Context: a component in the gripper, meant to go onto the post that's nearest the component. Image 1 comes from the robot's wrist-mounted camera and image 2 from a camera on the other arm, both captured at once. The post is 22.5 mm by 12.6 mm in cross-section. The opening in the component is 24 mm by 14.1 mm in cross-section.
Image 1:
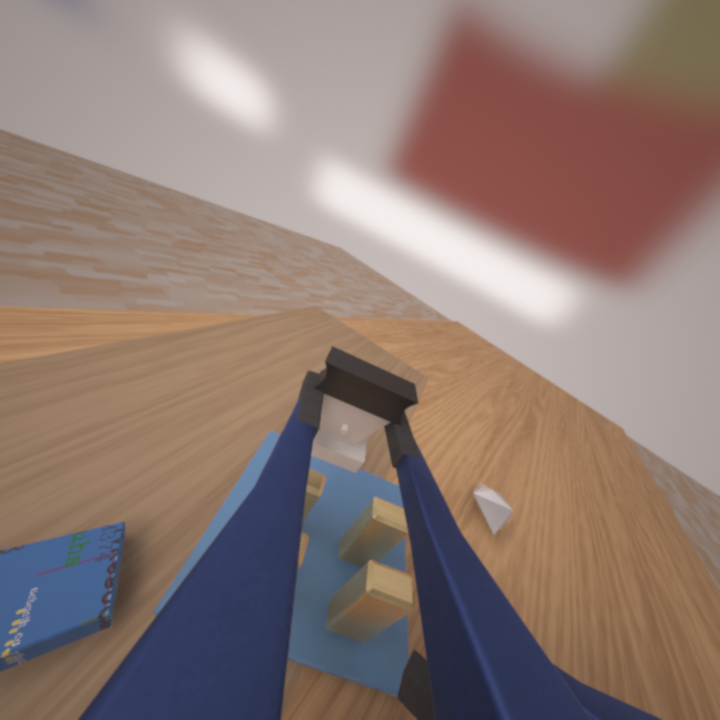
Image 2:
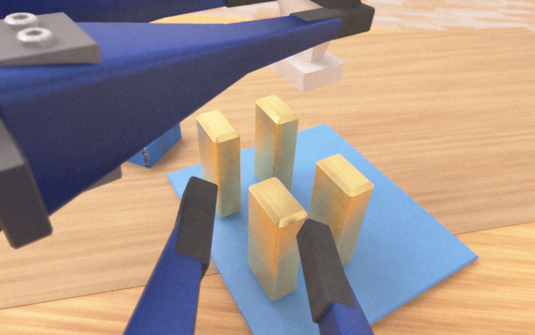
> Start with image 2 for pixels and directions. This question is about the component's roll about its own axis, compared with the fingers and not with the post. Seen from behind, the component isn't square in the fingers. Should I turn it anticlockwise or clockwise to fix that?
anticlockwise

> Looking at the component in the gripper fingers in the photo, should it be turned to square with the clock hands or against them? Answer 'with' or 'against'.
against

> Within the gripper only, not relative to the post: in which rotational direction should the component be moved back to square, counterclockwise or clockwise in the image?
Counterclockwise

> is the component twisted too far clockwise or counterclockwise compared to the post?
counterclockwise

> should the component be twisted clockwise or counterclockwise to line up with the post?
clockwise

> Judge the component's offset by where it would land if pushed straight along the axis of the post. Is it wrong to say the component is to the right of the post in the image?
No
